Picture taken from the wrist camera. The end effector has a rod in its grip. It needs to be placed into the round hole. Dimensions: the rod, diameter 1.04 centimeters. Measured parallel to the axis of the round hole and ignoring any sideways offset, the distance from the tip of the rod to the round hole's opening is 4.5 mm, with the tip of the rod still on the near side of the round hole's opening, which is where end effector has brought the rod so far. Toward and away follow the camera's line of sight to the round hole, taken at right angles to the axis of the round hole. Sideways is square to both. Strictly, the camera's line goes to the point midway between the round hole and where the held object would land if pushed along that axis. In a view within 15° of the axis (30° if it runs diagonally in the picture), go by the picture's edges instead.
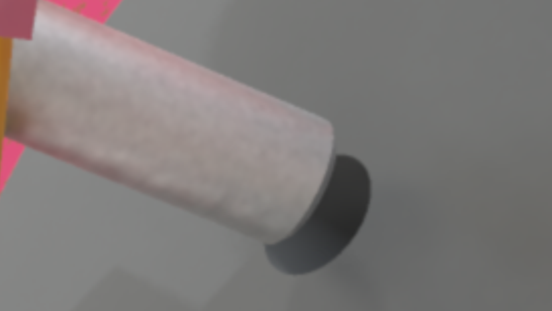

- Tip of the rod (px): [303, 186]
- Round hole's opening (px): [315, 214]
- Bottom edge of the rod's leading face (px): [277, 237]
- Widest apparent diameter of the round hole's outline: 137 px
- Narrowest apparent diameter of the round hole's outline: 86 px
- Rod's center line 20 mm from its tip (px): [69, 88]
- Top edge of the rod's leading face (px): [330, 133]
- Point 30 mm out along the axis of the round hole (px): [29, 36]
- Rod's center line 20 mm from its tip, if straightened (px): [112, 64]
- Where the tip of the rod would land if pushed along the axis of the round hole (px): [341, 209]
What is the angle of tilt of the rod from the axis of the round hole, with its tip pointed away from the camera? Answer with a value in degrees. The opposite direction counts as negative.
-18
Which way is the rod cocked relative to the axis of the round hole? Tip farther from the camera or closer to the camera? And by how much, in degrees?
Closer, 18°
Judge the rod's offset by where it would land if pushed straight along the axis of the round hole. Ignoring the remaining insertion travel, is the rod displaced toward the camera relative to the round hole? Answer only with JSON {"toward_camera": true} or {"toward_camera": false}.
{"toward_camera": true}
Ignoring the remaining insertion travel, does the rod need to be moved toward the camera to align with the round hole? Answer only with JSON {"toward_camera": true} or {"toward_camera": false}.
{"toward_camera": false}
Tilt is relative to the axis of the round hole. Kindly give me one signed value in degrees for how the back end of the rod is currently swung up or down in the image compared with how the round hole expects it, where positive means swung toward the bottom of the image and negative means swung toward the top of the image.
+9°
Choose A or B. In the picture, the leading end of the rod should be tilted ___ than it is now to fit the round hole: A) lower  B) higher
A
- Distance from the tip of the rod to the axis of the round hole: 2.6 mm
